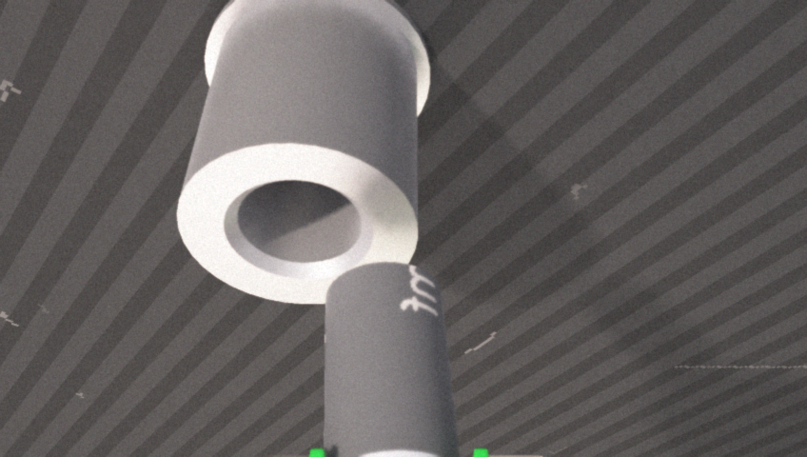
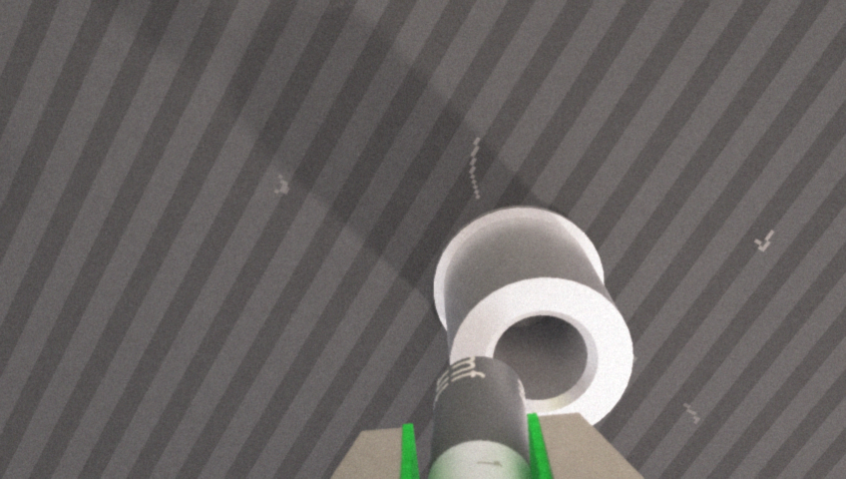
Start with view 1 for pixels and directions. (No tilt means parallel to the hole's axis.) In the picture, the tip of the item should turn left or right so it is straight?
right
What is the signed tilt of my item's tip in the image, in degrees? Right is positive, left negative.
-4°
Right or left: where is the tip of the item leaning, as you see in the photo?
left
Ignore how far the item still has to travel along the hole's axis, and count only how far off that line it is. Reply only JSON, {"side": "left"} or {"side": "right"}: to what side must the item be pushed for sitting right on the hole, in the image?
{"side": "left"}
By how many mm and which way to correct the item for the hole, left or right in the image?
11.3 mm left
